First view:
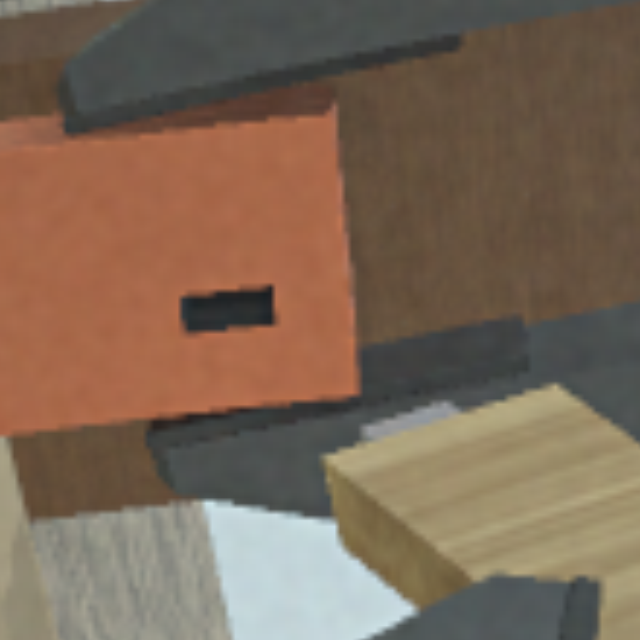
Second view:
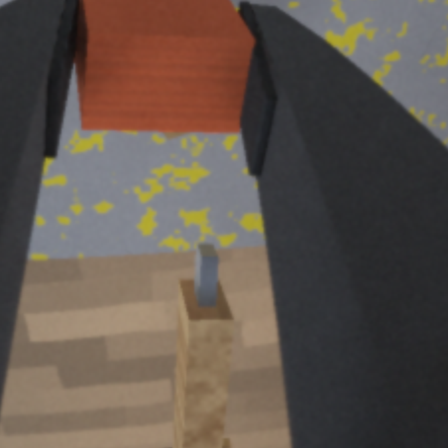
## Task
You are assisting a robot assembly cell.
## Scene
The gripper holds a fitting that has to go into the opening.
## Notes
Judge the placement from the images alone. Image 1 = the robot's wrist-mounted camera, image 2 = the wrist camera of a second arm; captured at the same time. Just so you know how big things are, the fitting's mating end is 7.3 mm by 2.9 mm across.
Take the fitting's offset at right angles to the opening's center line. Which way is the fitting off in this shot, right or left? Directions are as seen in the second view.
It's off to the right.
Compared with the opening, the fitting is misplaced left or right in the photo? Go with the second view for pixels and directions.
Right
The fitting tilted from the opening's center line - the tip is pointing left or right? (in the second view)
left
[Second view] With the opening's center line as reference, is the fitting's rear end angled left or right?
right
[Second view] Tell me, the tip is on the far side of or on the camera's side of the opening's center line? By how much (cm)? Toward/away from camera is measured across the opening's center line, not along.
1.21 cm to the camera's side
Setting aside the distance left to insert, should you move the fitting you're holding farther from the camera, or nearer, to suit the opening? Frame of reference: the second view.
Farther
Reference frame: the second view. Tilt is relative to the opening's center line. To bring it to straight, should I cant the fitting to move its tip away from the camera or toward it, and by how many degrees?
Tip toward the camera, 19°
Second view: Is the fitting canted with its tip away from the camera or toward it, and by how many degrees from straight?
Tip away from the camera, 19°
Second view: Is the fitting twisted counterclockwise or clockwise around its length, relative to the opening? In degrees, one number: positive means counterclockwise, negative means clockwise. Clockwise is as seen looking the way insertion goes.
+6
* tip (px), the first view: [405, 431]
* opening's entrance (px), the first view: [227, 310]
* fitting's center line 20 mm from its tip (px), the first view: [511, 512]
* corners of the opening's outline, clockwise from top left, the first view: [178, 296], [272, 285], [276, 324], [183, 335]
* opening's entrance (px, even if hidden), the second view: [174, 101]
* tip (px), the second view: [207, 249]
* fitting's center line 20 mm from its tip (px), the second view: [201, 358]
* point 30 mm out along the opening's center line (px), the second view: [154, 245]
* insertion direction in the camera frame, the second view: [0.07, -0.88, -0.47]
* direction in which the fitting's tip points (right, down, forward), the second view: [0.01, -0.99, -0.15]
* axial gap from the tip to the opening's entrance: 2.00 cm
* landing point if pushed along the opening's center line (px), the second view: [225, 145]
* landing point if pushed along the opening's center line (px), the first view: [399, 359]
